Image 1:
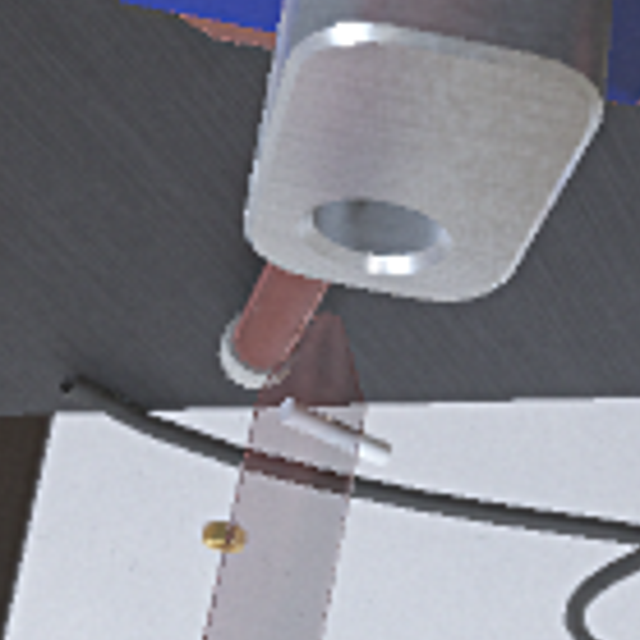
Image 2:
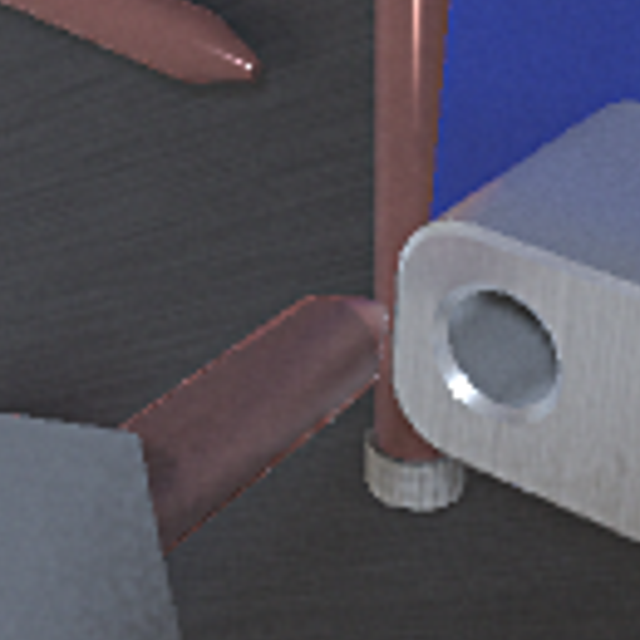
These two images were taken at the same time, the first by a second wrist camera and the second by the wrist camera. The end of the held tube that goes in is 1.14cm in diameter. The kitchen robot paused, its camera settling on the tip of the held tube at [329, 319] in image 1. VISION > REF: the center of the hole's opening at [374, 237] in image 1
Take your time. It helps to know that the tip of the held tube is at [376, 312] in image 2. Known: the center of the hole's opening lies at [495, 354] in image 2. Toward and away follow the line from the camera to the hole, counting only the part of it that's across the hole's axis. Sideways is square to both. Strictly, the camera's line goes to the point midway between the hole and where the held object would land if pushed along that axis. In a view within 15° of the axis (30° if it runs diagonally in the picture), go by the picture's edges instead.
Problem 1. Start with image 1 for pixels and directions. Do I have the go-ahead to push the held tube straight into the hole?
Not yet. Tilt the held tube's tail end 2° to the right and 4° away from the viewer, pivoting on its tip. Move the held tube 3.3 mm to the right and 12.0 mm toward the viewer. Then guide it straight in.
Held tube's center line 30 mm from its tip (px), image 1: [276, 575]
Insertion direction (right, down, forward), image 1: [0.16, -0.88, 0.46]
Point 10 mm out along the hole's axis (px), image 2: [448, 391]
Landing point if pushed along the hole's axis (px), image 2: [398, 297]
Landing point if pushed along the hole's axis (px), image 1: [335, 283]

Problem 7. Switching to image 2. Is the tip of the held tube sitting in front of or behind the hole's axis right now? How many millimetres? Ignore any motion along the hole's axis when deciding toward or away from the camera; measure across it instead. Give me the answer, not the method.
Behind, 6.2 mm

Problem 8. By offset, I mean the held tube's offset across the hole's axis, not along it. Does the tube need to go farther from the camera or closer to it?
Closer to the camera, by 6.2 mm.
